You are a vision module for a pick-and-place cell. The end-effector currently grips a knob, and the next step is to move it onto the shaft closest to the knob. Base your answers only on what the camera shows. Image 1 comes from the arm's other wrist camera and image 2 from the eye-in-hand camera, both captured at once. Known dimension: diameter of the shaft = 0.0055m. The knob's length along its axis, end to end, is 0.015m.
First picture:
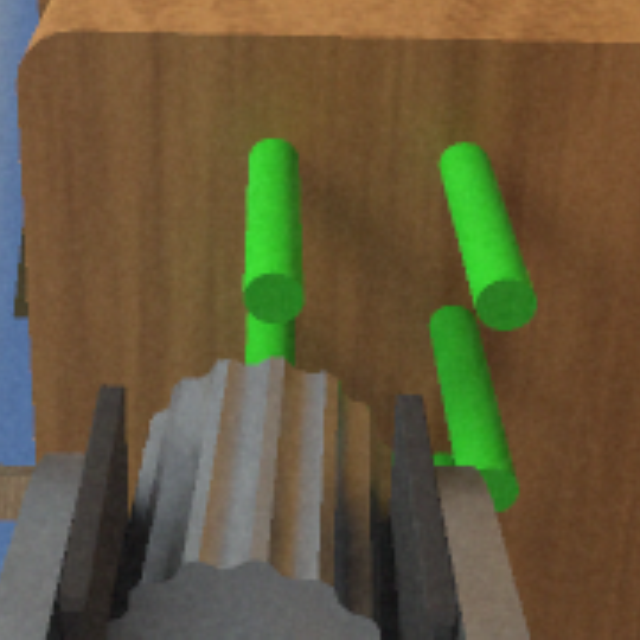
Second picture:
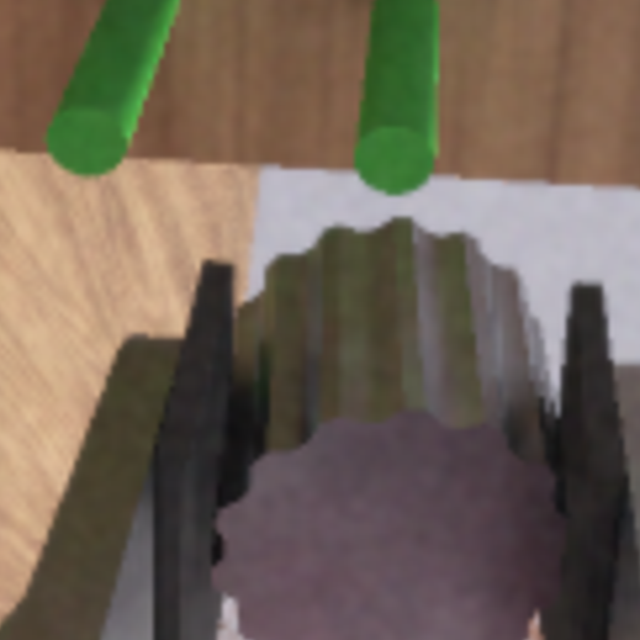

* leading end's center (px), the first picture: x=268, y=458
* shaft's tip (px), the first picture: x=273, y=298
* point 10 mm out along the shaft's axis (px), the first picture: x=273, y=388
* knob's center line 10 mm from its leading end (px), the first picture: x=256, y=594
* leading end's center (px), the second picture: x=386, y=348
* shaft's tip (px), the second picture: x=394, y=161
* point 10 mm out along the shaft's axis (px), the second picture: x=387, y=252
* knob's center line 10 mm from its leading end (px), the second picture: x=391, y=479
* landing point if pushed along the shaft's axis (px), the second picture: x=398, y=174
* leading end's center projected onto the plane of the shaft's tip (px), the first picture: x=270, y=288
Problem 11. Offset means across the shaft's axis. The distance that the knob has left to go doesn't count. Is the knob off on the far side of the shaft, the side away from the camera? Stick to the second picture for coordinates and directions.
Yes
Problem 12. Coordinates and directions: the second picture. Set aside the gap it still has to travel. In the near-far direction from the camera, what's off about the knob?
It's too far from the camera.
